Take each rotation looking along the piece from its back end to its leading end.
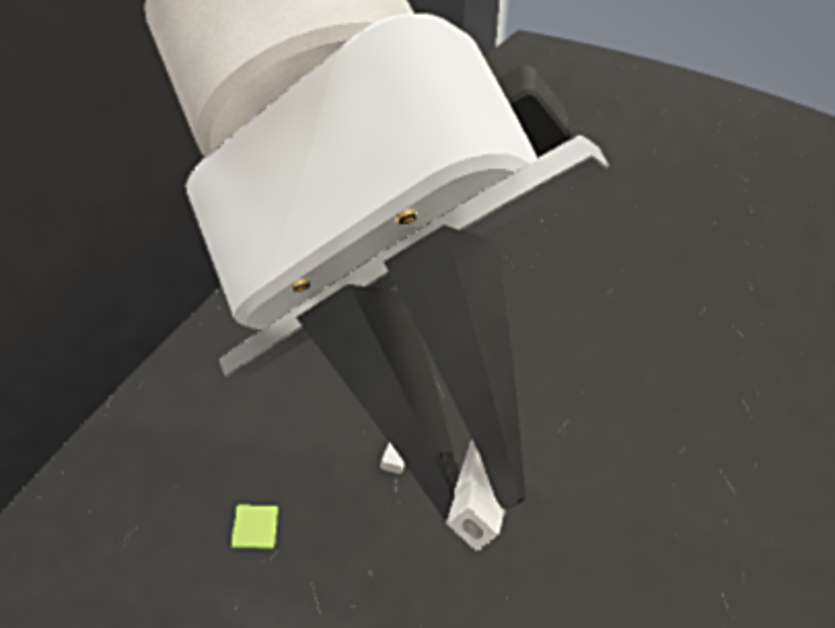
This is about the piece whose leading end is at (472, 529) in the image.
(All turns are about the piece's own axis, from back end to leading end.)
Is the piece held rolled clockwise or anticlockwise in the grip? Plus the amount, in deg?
Clockwise, 14 degrees
